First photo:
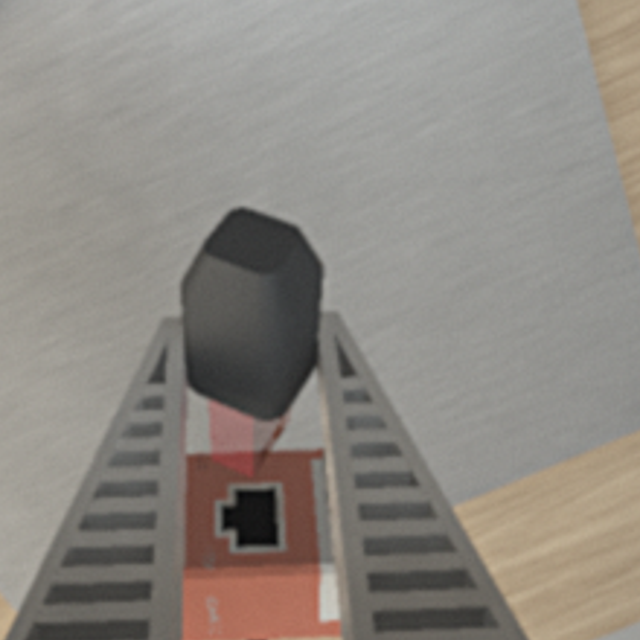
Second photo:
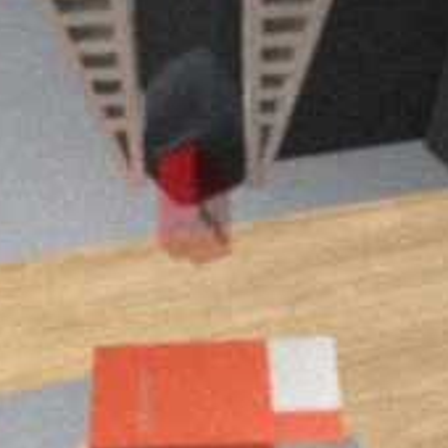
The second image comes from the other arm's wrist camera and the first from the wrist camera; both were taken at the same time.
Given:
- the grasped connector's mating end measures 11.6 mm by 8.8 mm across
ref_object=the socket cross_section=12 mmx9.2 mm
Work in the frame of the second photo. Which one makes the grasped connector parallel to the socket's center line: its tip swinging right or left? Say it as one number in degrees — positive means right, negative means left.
1.3
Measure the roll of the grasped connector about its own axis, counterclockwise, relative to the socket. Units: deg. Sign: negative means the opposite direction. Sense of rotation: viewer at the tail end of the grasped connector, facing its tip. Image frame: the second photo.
-29.5
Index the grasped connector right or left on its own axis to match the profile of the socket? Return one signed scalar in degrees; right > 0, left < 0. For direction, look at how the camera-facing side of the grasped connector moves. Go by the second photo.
29.5
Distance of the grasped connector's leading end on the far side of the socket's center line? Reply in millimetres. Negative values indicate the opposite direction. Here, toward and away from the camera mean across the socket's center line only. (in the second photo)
-5.9
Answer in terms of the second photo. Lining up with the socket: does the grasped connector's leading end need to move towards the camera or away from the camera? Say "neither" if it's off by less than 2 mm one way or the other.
away
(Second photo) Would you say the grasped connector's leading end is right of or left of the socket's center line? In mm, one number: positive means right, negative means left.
-0.3
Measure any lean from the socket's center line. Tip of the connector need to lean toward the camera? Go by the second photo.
Yes
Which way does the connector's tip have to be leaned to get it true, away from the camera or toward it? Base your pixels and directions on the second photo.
Toward
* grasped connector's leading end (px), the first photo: (252, 440)
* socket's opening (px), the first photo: (256, 517)
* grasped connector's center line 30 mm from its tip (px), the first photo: (252, 293)
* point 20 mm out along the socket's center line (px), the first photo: (253, 433)
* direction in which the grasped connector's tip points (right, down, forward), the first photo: [-0.01, 0.66, 0.75]
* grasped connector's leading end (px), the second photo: (194, 241)
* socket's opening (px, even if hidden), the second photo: (200, 385)
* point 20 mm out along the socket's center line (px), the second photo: (198, 290)
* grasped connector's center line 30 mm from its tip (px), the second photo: (195, 109)
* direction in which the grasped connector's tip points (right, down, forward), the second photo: [0.00, 0.88, -0.47]
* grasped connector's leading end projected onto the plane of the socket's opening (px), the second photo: (197, 359)
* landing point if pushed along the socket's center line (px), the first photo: (256, 546)
